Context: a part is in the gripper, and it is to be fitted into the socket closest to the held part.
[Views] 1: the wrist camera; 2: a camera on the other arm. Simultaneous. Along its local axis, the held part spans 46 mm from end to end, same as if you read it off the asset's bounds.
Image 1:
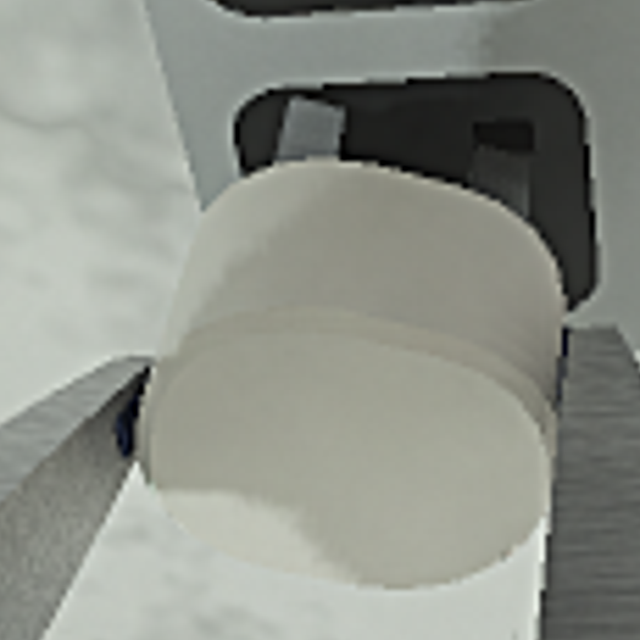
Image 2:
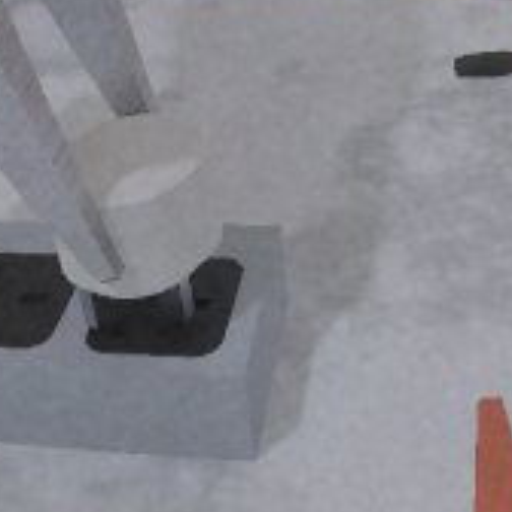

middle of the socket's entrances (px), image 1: (423, 209)
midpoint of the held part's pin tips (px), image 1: (390, 202)
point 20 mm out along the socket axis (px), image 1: (410, 311)
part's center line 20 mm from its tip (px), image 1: (374, 305)
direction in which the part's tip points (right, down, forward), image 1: [-0.04, -0.62, 0.78]
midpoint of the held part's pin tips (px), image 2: (154, 307)
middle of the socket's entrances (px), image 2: (166, 302)
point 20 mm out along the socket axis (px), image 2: (154, 239)
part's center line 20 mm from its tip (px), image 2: (142, 244)
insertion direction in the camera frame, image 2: [0.02, 0.81, 0.59]
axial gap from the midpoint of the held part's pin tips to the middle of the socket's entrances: 1.1 mm
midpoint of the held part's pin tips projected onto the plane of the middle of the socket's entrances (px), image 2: (155, 311)
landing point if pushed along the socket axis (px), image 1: (390, 197)

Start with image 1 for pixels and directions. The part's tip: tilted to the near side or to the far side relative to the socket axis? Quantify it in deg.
0°

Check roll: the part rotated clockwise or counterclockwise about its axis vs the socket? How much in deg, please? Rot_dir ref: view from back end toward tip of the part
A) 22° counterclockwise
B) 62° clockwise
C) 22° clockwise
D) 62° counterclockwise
C

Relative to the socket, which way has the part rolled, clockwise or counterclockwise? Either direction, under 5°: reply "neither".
clockwise

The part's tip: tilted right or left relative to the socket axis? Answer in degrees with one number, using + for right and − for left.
0

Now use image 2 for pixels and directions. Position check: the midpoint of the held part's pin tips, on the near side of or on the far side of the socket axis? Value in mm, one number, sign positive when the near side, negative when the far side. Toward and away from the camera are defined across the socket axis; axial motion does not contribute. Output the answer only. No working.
2.7
